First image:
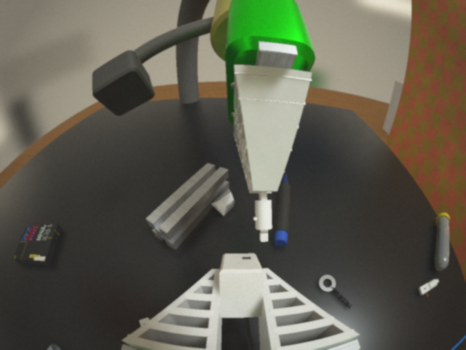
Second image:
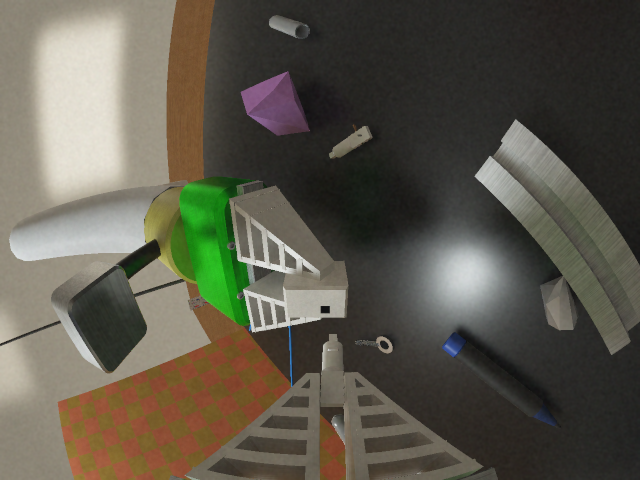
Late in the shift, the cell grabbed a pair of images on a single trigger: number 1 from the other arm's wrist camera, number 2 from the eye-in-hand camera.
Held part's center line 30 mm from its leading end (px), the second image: (332, 388)
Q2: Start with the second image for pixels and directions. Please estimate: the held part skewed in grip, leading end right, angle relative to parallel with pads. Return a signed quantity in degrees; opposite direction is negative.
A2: 2
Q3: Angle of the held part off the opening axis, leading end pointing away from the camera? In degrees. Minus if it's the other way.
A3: 2
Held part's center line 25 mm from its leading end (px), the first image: (262, 195)
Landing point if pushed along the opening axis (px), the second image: (332, 324)
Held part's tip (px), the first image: (263, 240)
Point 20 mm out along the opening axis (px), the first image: (246, 220)
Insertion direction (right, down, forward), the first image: [0.00, 0.99, -0.15]
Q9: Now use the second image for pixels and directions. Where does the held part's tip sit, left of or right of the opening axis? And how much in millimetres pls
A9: Right, 3.3 mm
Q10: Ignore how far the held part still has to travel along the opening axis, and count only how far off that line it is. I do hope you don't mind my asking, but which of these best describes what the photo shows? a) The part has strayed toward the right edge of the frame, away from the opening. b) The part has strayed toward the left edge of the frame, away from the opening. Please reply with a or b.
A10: a
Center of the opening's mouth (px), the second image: (325, 309)
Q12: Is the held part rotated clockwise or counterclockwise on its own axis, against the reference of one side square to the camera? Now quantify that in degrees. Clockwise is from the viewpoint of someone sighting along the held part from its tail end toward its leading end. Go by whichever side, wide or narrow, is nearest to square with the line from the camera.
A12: Can't tell exactly from this view: probably between 24° clockwise and 15° counterclockwise. A closer look or another angle would help.
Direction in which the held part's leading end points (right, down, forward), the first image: [0.03, 0.99, -0.11]
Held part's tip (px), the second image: (333, 336)
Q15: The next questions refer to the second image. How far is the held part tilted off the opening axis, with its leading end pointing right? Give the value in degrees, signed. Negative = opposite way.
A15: 2
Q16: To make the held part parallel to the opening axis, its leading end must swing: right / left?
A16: Left
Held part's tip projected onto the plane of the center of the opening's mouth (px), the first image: (263, 255)
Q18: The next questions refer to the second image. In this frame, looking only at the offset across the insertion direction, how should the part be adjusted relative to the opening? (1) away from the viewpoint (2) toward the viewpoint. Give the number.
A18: 2
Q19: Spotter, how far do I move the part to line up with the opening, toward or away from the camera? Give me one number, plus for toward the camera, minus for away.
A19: +9.9 mm
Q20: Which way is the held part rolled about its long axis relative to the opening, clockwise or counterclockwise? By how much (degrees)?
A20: Hard to tell from this view: probably between 7° clockwise and 26° counterclockwise. A closer look or another angle would help.
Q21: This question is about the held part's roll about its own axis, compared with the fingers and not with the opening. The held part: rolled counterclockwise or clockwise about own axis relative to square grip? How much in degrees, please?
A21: Can't tell exactly from this view: somewhere between 19° clockwise and 14° counterclockwise. A closer look or another angle would help.
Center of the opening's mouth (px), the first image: (246, 258)
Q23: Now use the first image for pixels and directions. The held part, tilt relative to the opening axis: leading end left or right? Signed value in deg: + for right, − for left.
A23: 1
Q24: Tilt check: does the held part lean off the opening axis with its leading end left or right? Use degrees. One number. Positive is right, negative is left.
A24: 1
